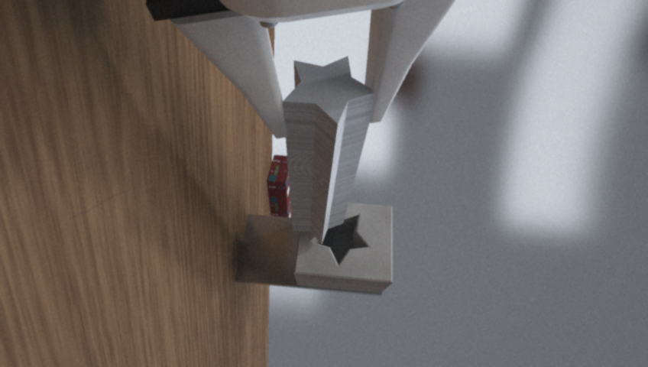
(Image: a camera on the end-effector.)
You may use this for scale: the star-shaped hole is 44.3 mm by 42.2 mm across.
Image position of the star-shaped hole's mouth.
(340, 235)
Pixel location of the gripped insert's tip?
(317, 219)
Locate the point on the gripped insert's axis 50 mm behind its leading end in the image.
(319, 189)
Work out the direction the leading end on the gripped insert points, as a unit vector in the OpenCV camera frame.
[-0.05, 0.50, 0.86]
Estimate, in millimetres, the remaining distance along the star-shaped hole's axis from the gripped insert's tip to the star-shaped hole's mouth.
Hard to tell from this far: about 0 to 26 mm. A closer look would help.
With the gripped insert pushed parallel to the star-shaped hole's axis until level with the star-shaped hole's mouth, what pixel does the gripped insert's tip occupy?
(317, 220)
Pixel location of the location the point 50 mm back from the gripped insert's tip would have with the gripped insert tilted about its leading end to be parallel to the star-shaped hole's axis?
(316, 193)
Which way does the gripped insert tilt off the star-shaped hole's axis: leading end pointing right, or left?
Left
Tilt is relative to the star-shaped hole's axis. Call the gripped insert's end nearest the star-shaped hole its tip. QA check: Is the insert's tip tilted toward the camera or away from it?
The tip is tilted 3.5° toward the camera.
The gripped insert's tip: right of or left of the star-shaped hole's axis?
Left
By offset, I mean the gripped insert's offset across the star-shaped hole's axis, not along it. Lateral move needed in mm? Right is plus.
20 mm
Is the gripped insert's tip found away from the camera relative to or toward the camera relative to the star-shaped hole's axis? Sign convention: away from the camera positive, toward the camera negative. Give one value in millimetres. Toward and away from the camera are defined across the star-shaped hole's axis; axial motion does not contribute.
10
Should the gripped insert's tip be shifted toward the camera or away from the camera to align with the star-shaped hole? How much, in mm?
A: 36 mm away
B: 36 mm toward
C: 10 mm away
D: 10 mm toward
D
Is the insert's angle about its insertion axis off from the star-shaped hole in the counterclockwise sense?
Yes.
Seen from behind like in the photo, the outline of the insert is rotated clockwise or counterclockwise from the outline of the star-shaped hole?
counterclockwise
